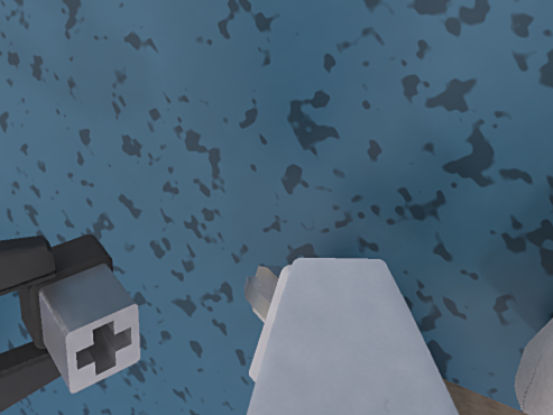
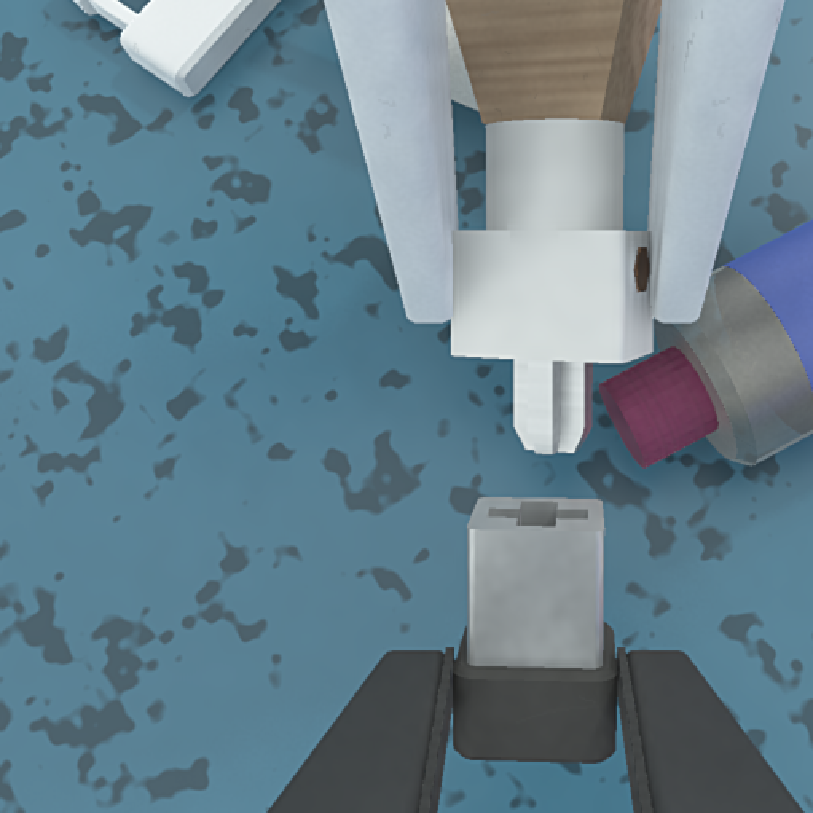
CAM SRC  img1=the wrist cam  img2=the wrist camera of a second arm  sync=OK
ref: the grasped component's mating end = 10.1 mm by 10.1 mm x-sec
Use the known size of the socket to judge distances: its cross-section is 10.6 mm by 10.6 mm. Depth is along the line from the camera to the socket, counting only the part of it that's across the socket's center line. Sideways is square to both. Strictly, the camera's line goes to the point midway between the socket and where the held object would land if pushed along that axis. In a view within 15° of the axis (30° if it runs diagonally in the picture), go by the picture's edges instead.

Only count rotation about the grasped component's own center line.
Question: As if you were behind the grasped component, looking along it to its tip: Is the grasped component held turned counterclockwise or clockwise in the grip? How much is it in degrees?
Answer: 20 deg clockwise
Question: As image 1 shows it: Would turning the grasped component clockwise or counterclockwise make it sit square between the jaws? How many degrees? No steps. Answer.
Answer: 20 deg counterclockwise
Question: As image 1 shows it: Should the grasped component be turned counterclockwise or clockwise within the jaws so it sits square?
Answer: Counterclockwise
